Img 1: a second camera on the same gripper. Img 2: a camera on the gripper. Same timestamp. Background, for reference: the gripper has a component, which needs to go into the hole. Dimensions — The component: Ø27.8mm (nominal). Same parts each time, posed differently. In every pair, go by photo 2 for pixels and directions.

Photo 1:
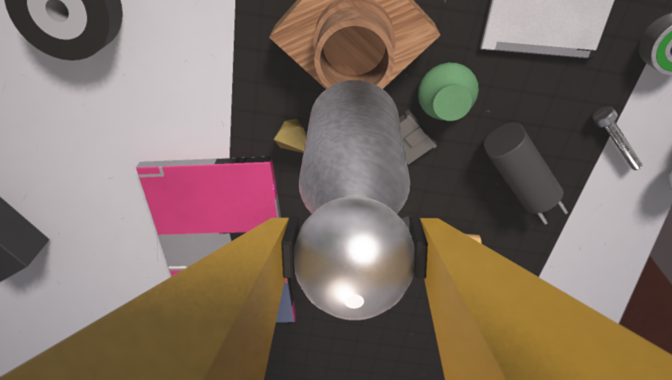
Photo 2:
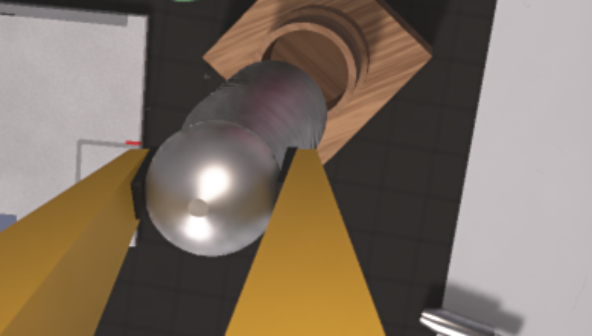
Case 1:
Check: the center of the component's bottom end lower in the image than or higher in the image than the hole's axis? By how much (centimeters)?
0.00 cm
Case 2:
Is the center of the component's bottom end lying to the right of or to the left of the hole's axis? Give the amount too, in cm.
0.00 cm
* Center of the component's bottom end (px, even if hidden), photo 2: (272,113)
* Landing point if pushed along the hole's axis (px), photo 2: (303,74)

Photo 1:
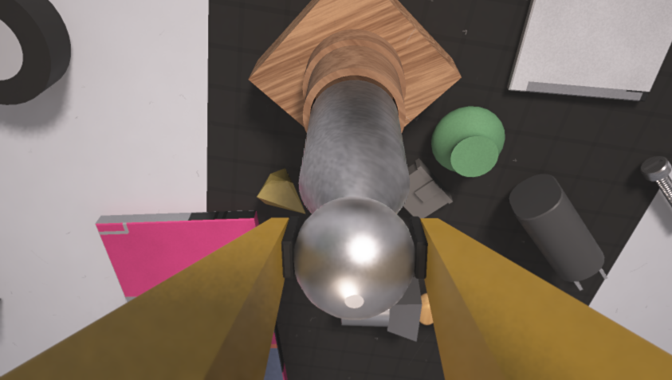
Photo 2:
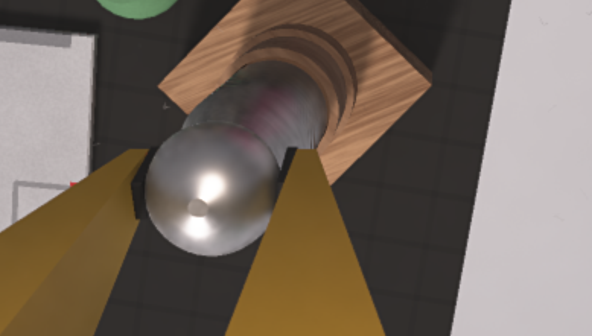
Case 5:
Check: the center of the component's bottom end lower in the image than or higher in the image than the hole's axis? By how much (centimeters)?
0.01 cm lower
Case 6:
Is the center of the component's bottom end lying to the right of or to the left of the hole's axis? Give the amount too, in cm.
0.00 cm
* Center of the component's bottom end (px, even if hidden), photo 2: (272,113)
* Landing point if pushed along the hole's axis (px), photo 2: (274,111)

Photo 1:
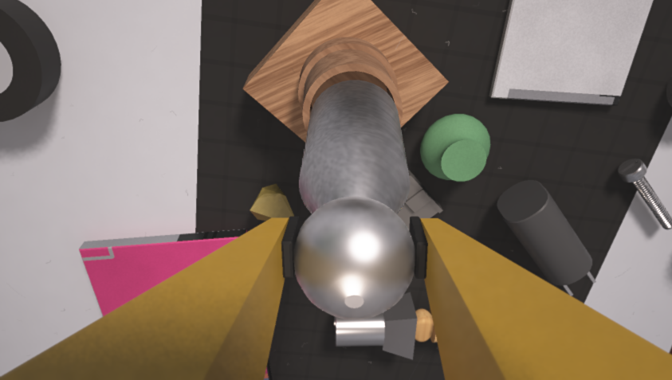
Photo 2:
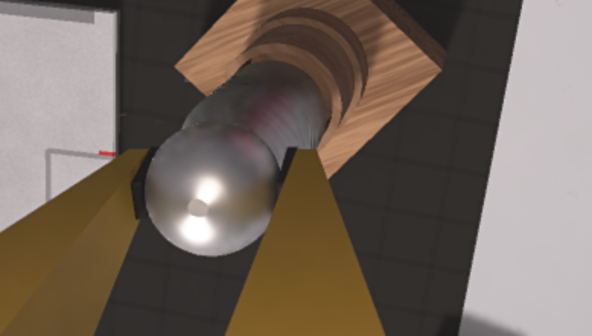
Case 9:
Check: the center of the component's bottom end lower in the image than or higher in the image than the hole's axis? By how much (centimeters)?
0.01 cm lower
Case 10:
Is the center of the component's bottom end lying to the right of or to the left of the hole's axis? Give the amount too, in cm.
0.01 cm right
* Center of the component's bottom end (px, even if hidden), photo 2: (272,113)
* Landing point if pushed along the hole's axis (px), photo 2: (279,104)
